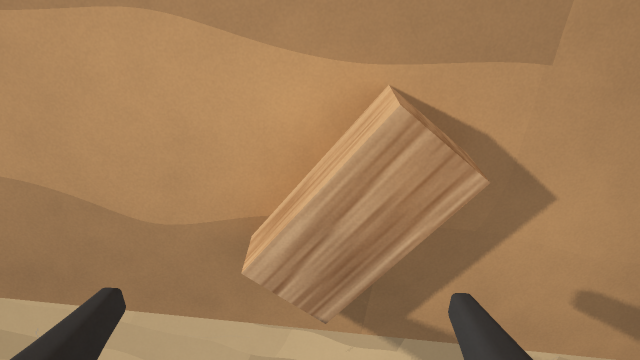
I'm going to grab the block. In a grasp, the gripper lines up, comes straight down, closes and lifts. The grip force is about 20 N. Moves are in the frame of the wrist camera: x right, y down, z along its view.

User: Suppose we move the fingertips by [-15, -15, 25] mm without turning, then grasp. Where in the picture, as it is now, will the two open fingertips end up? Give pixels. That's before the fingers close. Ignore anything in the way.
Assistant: [116, 226] and [374, 230]

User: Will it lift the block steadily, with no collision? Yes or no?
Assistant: No

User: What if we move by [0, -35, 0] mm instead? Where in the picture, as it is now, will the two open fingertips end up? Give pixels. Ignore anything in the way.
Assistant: [123, 158] and [449, 162]

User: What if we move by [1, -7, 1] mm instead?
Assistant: [127, 268] and [451, 273]

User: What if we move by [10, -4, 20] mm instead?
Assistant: [191, 264] and [462, 268]

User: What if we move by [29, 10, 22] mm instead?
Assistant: [256, 310] and [522, 314]
